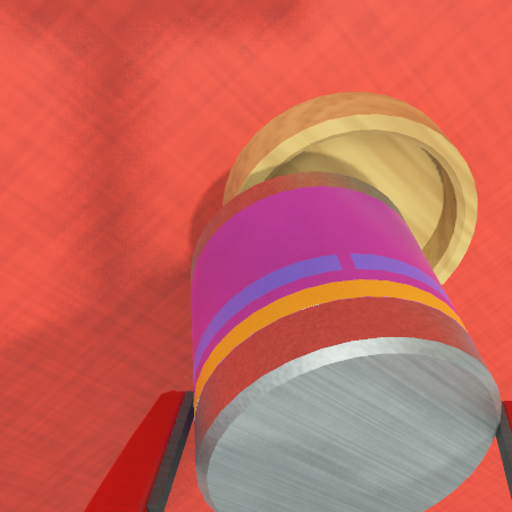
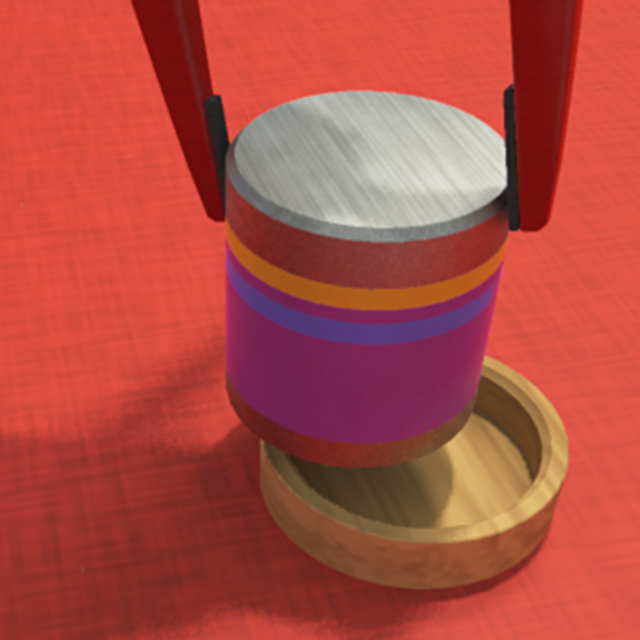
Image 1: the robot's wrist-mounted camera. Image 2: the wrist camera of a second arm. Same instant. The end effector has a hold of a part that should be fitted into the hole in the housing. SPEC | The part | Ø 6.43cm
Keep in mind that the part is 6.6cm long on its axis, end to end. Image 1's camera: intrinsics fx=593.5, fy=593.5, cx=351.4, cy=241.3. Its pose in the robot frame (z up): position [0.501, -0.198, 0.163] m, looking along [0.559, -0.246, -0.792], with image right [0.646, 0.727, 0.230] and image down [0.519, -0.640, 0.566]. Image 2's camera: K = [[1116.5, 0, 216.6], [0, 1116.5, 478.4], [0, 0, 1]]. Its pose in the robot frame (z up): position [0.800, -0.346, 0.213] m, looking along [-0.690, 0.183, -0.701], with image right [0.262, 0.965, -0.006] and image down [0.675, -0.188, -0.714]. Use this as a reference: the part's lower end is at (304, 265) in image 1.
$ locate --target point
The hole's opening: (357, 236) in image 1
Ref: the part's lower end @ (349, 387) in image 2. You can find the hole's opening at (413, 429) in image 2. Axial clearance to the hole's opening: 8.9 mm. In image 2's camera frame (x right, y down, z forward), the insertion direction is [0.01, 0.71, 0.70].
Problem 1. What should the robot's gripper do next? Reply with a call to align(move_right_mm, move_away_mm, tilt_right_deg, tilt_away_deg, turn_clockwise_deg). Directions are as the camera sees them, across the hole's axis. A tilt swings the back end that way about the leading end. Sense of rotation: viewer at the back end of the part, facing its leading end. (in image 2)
align(17.8, -3.3, 0, 0, 0)
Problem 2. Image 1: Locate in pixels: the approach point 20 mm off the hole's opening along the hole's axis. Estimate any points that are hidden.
(373, 275)
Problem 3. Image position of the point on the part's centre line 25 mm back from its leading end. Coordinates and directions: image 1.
(320, 323)
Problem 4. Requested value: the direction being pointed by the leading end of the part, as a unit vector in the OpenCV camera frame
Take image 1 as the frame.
[-0.23, -0.57, 0.79]
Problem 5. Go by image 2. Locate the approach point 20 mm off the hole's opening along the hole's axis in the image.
(422, 369)
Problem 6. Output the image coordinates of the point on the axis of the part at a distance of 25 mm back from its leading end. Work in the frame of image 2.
(356, 308)
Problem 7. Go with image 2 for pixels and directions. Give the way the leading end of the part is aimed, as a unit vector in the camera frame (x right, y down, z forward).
[0.01, 0.71, 0.70]
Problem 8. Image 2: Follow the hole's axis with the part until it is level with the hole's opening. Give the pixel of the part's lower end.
(346, 413)
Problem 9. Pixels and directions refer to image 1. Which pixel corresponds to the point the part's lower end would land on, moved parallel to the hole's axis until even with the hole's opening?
(299, 248)
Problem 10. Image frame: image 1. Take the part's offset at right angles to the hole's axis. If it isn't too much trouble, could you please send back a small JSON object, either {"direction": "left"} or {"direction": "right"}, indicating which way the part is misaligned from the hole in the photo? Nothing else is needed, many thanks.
{"direction": "left"}
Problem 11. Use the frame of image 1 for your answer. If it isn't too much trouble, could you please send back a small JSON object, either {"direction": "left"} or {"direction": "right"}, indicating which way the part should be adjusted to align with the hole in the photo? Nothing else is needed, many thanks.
{"direction": "right"}
